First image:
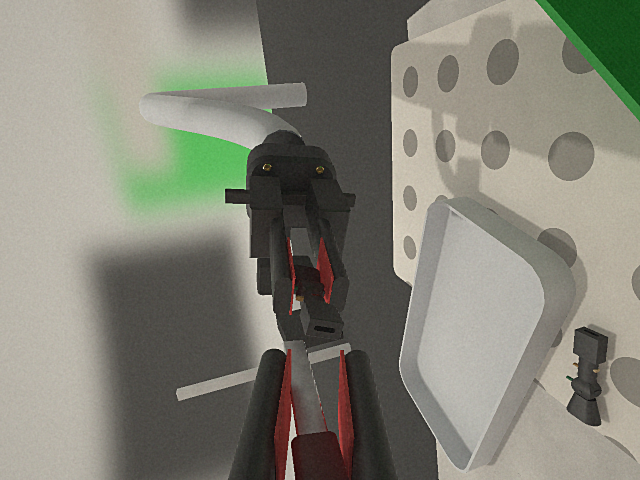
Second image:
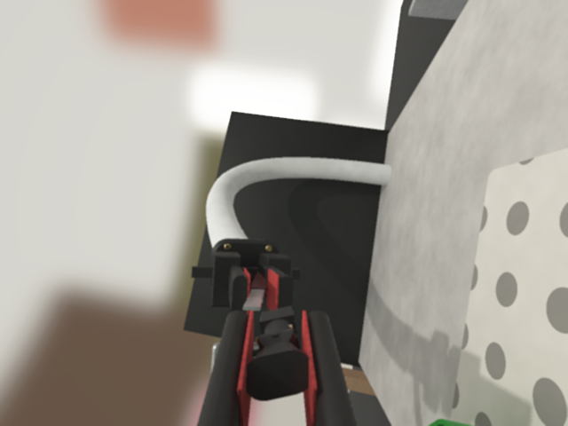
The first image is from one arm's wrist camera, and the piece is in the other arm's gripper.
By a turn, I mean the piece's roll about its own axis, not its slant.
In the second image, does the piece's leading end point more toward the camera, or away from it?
away

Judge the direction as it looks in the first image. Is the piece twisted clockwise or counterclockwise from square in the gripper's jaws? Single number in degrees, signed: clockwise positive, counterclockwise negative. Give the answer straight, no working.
12

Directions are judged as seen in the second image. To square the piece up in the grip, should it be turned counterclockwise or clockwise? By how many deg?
clockwise, 12 degrees
